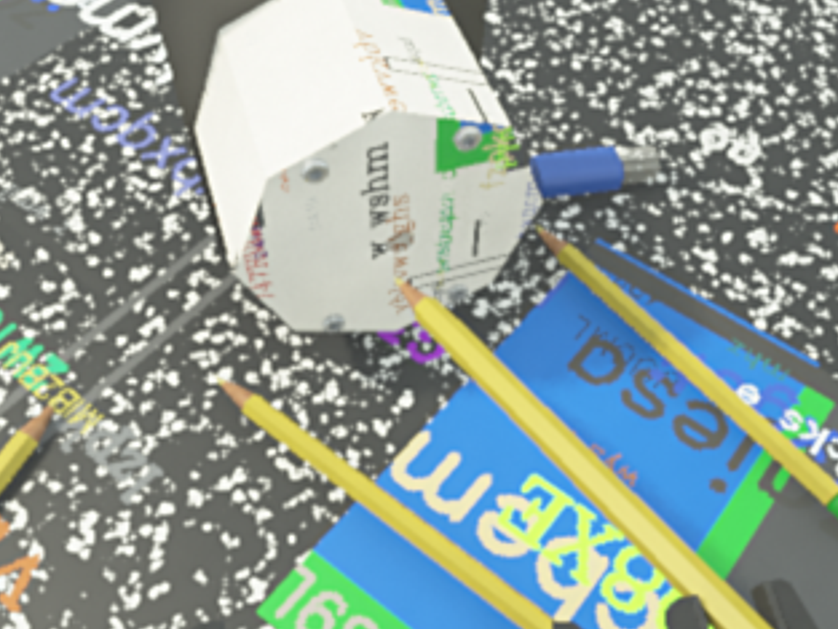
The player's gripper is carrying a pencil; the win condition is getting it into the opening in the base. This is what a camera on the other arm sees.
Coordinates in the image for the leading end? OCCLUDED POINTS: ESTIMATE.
(395, 278)

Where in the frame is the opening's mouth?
(400, 244)

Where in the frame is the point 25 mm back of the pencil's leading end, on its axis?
(443, 327)

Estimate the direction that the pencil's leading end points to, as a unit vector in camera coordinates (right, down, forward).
[-0.52, -0.57, 0.63]

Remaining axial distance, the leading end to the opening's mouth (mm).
12 mm

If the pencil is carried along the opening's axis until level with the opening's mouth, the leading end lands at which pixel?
(383, 247)

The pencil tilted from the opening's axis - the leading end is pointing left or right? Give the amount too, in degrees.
left, 16°

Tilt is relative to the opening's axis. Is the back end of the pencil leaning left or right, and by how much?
Right, 16°

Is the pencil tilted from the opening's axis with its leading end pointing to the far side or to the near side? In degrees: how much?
far side, 10°

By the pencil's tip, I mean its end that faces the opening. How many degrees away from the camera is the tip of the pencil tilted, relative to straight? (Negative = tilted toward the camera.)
10°
